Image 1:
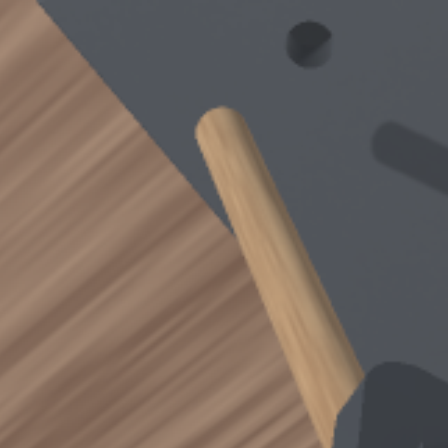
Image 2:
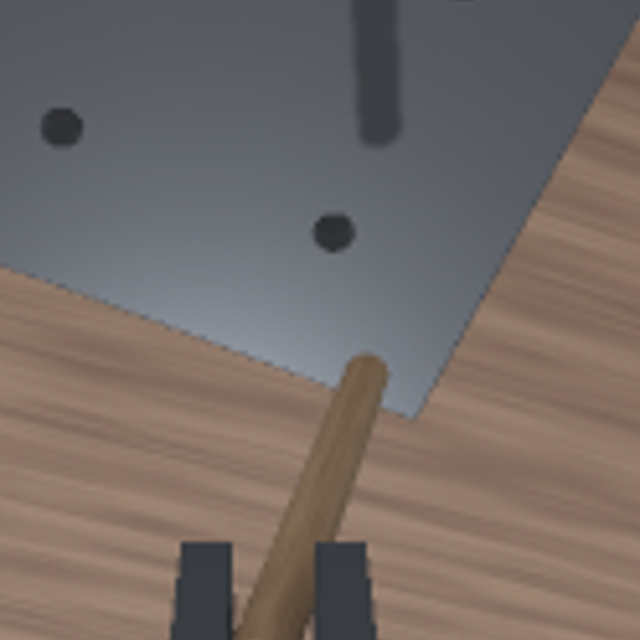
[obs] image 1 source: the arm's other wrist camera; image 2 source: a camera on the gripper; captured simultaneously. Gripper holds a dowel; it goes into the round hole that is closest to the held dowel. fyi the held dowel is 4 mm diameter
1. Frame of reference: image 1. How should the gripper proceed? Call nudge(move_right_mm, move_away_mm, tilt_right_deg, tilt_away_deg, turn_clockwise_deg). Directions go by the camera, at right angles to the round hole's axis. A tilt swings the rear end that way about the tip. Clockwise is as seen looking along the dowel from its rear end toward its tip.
nudge(6.3, 0.0, -14, 5, 0)
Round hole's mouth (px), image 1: (309, 45)
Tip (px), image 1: (221, 132)
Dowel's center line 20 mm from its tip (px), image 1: (271, 245)
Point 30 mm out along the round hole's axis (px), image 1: (296, 211)
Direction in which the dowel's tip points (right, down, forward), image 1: [-0.24, -0.57, 0.79]
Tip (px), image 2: (366, 374)
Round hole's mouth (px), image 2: (334, 232)
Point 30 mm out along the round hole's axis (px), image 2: (345, 376)
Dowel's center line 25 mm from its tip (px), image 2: (330, 472)
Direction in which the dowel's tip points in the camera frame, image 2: [0.16, -0.46, 0.88]
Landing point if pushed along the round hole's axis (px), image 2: (357, 285)
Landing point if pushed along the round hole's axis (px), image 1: (237, 34)
